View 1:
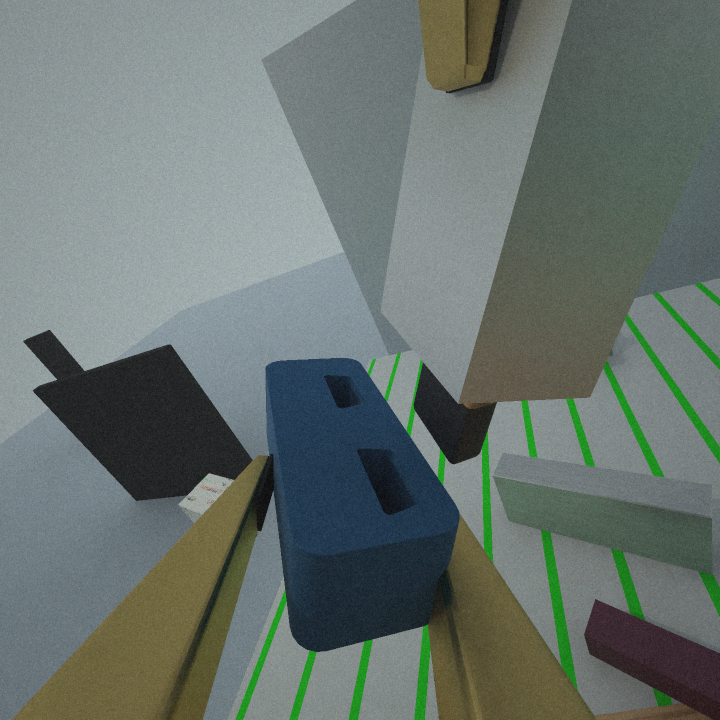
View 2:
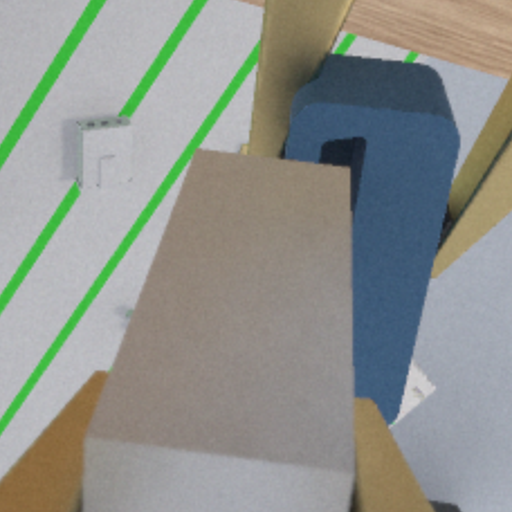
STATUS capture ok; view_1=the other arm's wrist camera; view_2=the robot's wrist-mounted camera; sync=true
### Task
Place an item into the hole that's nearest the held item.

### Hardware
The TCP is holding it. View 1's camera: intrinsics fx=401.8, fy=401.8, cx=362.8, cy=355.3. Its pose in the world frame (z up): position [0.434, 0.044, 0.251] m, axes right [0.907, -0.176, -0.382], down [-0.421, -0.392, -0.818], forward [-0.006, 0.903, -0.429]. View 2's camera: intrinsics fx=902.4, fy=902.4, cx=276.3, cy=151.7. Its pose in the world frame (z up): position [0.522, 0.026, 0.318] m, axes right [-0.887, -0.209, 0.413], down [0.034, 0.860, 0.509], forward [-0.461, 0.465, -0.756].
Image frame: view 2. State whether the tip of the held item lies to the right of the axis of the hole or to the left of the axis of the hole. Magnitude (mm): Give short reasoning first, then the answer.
Tip at (270, 204), hole at (337, 182)
Gap along the axis ≈ 9.1 mm
Pushed straight in, it lands at (272, 181)
Its miss has a component of 65.9 px left
Scale that way ≈ 4.96 px/mm
Offset = 65.9 / 4.96 = 13.3 mm
=> 13.3 mm left
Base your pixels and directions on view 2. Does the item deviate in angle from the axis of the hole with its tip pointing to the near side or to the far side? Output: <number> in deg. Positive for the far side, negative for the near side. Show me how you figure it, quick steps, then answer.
Tip at (270, 204)
50 mm back along its center line: (243, 361)
If it were straight, that would be at (255, 384)
The difference has a component of 21.4 px to the near side
At about 5.36 px/mm, that's 21.4 / 5.36 = 4.0 mm
Its rear end leans asin(4.0 / 50) = 5° that way, so its tip points to the far side
=> +5
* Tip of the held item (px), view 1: (445, 432)
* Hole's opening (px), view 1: (387, 476)
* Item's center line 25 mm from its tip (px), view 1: (473, 330)
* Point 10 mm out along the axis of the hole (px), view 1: (392, 437)
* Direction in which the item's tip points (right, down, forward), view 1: [-0.13, 0.89, 0.44]
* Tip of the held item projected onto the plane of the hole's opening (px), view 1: (439, 465)
